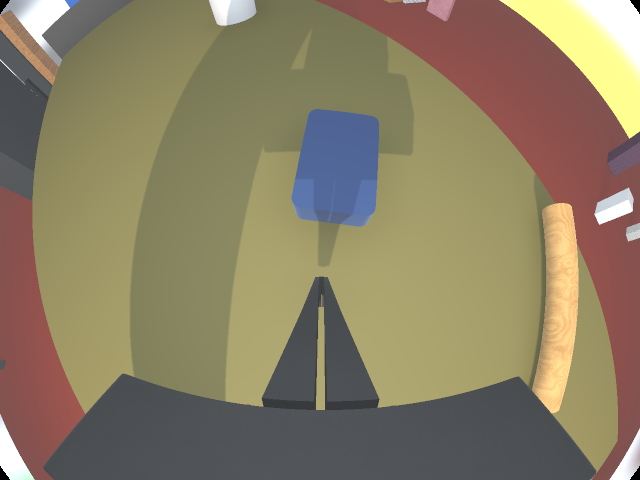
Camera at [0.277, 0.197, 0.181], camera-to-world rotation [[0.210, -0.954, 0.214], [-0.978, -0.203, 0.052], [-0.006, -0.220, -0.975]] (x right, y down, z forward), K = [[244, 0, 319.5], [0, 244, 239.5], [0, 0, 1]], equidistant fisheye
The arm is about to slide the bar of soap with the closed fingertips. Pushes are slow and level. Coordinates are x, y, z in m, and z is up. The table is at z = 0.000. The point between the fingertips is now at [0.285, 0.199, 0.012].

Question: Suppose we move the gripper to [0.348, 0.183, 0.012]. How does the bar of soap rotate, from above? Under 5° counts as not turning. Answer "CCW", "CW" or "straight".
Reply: CCW

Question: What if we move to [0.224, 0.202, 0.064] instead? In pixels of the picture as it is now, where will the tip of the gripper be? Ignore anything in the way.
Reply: [288, 392]

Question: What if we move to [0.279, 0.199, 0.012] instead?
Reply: [319, 290]

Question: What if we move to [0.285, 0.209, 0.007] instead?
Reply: [307, 279]
